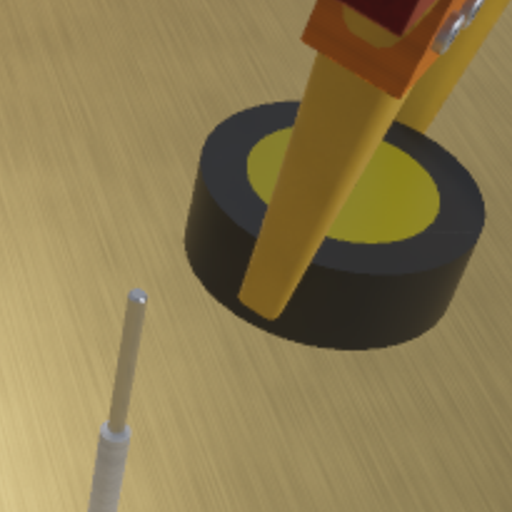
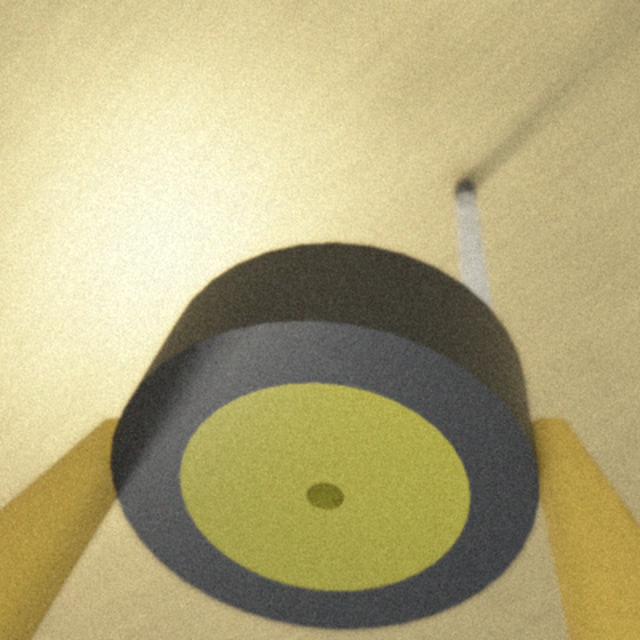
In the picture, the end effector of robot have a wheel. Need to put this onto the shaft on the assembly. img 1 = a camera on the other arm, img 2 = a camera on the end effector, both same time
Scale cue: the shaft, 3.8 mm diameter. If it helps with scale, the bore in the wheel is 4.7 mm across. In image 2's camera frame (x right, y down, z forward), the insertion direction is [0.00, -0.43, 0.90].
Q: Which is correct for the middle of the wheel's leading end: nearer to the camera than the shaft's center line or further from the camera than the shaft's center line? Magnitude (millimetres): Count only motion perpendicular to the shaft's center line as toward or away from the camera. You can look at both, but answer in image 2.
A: Nearer, 25 mm
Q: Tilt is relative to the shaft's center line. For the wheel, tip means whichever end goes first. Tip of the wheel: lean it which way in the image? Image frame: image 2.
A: Left
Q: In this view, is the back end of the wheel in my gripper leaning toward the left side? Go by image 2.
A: Yes
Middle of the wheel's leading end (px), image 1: (317, 260)
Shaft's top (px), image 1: (138, 293)
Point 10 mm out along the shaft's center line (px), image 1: (145, 251)
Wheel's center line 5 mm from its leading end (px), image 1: (324, 239)
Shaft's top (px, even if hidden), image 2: (496, 485)
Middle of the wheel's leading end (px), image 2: (345, 395)
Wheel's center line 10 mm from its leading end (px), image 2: (334, 447)
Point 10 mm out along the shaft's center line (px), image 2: (501, 537)
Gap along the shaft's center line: 6 mm
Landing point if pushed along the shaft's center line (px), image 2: (350, 367)
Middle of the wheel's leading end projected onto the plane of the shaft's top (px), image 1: (310, 285)
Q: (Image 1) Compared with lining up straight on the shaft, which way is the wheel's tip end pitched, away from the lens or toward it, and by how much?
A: Toward the lens, 2°
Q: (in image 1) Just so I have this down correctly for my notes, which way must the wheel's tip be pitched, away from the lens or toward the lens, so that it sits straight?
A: Away
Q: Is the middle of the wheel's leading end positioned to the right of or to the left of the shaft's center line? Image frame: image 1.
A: Right
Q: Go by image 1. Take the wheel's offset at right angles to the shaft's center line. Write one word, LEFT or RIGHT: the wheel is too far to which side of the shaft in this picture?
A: RIGHT
